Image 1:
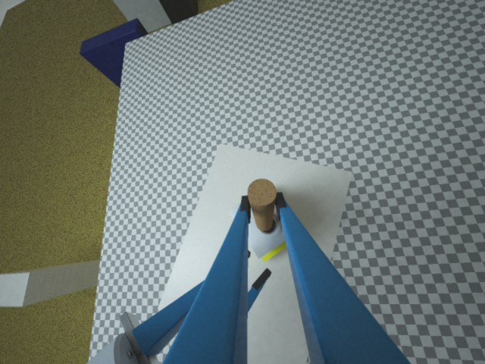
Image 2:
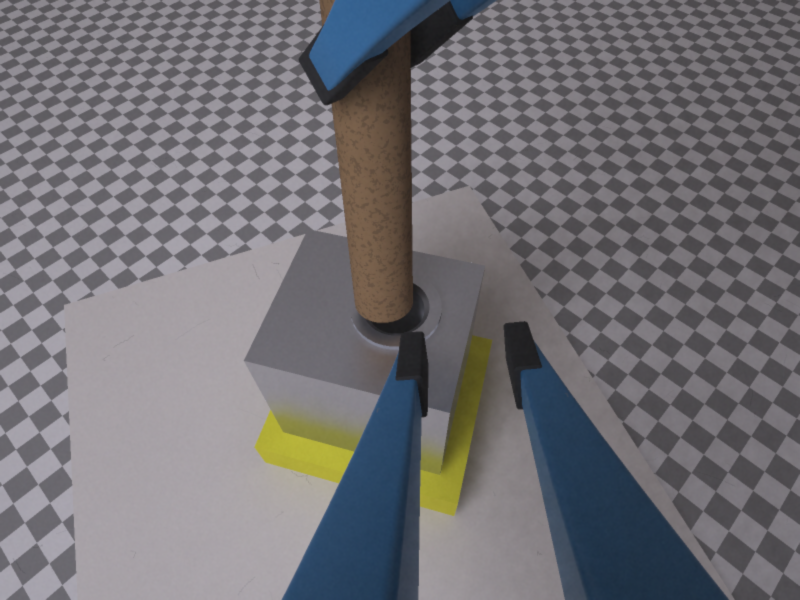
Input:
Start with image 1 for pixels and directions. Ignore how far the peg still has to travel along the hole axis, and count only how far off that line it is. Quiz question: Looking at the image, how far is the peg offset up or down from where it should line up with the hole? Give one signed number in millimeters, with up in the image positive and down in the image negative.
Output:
+1.9 mm
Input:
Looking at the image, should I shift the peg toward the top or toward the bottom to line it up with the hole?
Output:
Shift it toward the bottom of the image.
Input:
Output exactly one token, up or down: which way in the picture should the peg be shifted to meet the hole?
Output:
down
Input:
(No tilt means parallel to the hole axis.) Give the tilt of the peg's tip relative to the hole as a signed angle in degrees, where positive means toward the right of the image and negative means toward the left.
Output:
-7°
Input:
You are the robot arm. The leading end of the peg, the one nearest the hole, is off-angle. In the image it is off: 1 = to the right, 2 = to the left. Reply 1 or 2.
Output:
2
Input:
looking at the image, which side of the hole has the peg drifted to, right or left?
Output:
left
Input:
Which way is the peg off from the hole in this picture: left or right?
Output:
left
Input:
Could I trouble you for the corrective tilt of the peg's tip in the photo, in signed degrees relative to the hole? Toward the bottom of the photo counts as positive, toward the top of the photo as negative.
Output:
-9°
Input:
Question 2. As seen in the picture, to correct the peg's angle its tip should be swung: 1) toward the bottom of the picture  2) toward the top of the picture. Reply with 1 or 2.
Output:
2
